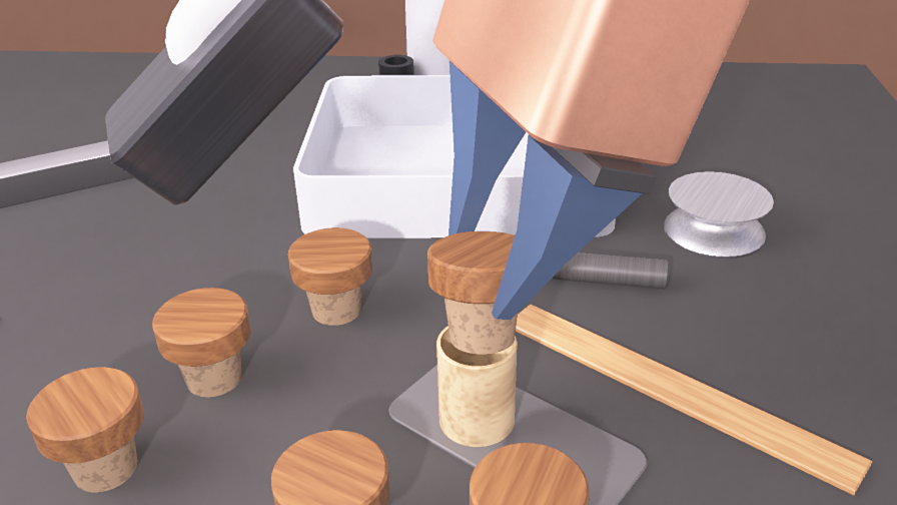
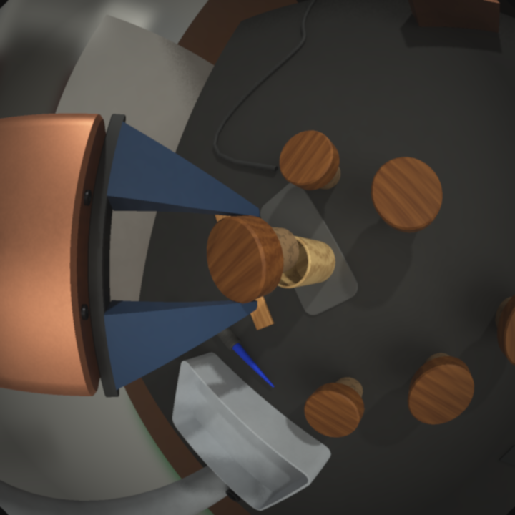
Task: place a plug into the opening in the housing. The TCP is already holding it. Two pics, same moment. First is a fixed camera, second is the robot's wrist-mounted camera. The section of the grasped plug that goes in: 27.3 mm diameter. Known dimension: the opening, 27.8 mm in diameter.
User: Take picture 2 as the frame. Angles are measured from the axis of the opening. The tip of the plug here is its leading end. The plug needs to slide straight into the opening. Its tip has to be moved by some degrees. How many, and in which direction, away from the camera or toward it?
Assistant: 4 degrees, away from the camera.
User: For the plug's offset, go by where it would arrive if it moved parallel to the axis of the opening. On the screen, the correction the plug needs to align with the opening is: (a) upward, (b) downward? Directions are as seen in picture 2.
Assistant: (b) downward
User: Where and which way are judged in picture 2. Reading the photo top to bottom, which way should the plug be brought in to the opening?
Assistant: Toward the bottom
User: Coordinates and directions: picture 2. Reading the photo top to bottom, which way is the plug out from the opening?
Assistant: Toward the top
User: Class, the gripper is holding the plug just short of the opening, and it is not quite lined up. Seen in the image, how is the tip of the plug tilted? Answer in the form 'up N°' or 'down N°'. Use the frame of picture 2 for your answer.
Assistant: up 11°
